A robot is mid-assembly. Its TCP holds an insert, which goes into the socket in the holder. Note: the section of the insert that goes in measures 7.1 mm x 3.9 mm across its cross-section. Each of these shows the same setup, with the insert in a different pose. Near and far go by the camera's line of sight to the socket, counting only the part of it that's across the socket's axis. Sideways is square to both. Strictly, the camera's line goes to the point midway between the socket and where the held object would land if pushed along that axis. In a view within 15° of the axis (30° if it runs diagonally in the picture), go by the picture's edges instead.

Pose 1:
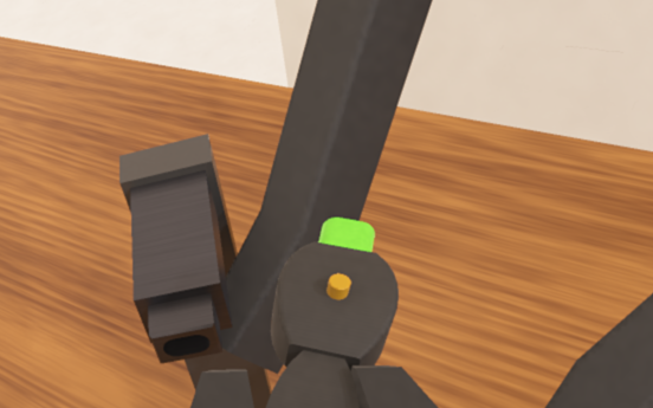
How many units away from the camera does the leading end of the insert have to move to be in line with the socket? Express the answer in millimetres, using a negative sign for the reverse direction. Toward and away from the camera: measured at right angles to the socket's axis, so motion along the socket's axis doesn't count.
21
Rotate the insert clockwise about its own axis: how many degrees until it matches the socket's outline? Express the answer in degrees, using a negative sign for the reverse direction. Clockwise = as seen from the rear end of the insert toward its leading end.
-14
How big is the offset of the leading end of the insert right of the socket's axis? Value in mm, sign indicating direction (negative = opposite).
27
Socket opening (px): x=186, y=345
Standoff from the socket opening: 2 mm

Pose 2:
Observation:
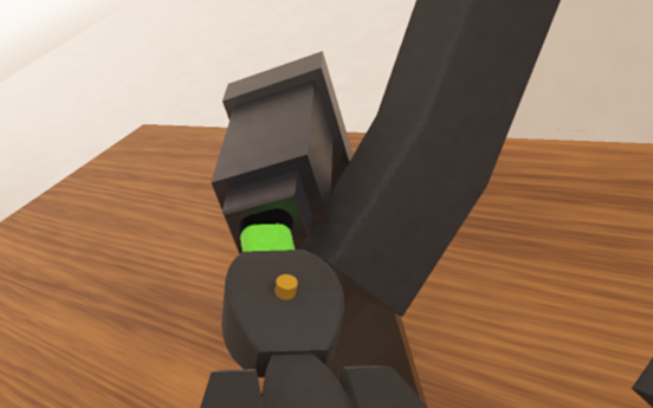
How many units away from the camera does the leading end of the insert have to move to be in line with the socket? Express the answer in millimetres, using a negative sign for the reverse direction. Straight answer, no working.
0
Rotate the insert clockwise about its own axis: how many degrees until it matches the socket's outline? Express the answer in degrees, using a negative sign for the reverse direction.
-23
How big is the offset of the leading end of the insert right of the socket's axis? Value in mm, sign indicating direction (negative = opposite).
0
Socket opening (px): x=266, y=225
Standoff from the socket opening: 2 mm

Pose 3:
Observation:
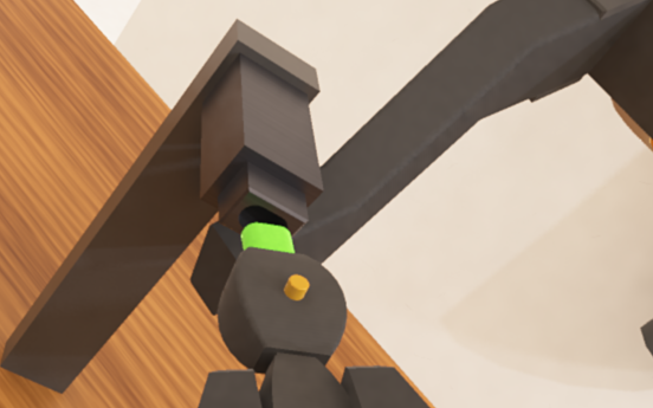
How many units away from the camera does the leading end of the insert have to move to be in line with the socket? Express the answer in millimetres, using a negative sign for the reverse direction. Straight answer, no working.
2
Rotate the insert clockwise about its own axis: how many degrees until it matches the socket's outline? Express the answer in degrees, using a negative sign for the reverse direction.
18
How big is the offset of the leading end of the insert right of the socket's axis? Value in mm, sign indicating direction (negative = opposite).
0
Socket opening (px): x=263, y=223
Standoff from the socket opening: 5 mm

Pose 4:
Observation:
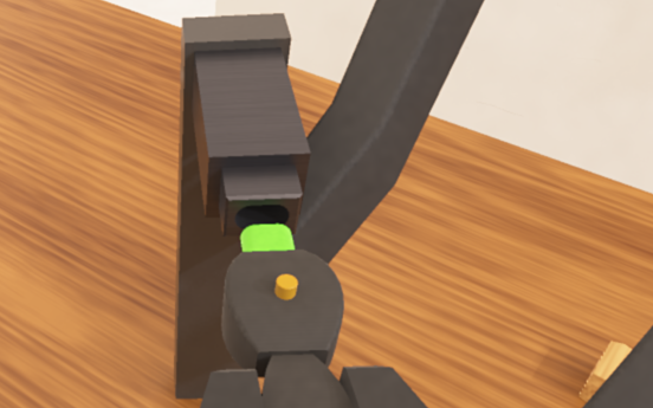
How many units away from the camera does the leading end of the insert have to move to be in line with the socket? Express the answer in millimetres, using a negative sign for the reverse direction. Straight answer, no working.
0
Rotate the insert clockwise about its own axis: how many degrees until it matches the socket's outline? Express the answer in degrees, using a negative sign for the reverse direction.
0
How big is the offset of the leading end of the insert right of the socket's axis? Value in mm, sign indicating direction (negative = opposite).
0
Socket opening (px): x=262, y=217
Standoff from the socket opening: 4 mm

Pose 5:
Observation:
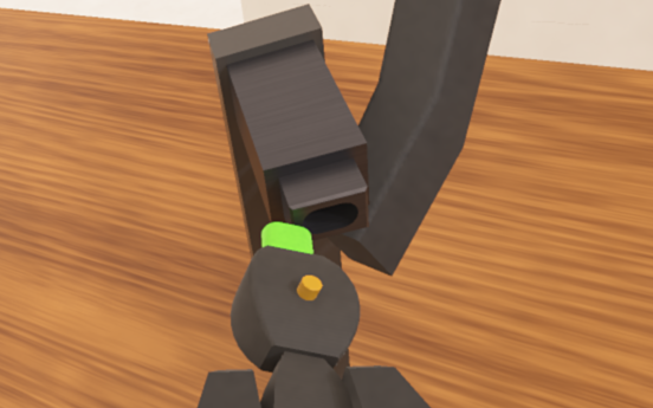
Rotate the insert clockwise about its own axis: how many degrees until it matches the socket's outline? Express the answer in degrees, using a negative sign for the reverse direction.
-26
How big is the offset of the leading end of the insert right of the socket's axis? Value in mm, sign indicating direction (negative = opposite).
-6
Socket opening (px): x=330, y=218
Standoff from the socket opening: 1 mm

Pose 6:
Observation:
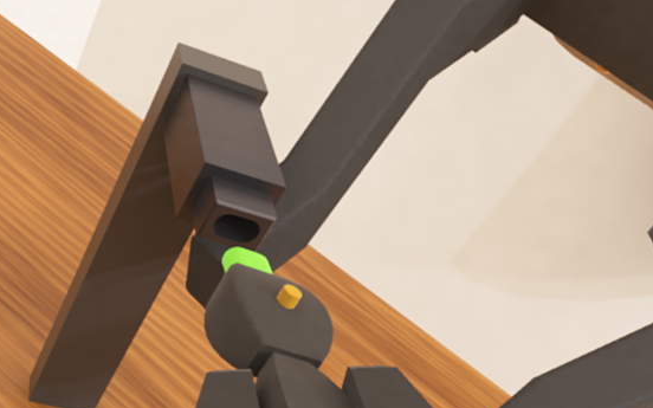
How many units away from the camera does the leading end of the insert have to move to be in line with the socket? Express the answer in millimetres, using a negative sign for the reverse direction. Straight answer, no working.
4
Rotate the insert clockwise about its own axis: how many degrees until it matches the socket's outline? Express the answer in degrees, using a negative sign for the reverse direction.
-3
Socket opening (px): x=236, y=228
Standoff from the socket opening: 13 mm

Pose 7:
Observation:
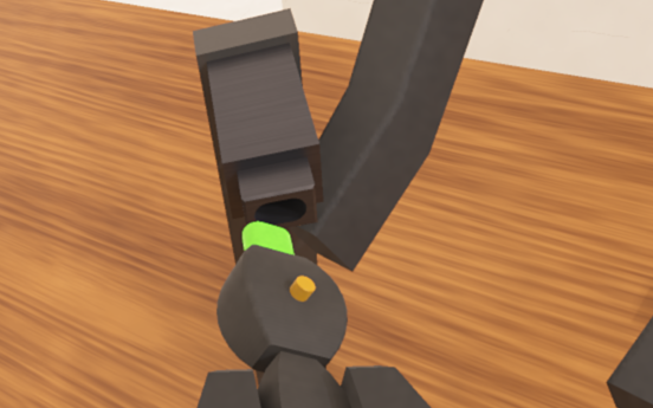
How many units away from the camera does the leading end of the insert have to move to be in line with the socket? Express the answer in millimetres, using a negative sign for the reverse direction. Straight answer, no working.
4
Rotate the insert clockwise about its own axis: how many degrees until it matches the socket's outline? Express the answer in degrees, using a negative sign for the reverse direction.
-34
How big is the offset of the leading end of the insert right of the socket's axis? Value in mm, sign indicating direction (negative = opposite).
-3
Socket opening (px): x=280, y=212
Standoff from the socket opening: 9 mm

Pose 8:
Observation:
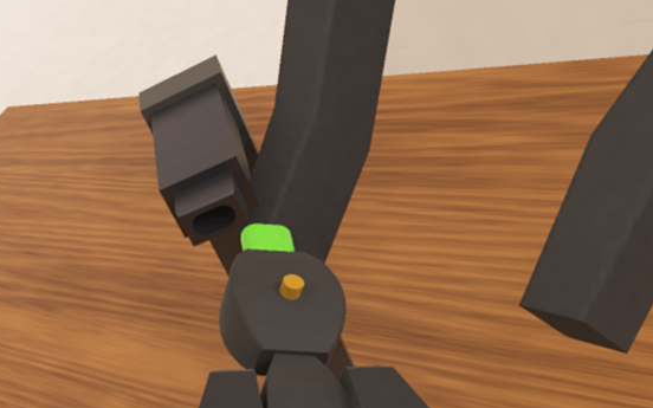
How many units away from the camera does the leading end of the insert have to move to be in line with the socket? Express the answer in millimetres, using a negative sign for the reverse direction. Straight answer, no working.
10
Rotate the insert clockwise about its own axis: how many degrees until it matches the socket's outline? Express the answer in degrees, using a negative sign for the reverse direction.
-32
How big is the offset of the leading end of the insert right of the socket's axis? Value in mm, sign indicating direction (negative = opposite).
7
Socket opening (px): x=213, y=220
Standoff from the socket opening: 22 mm
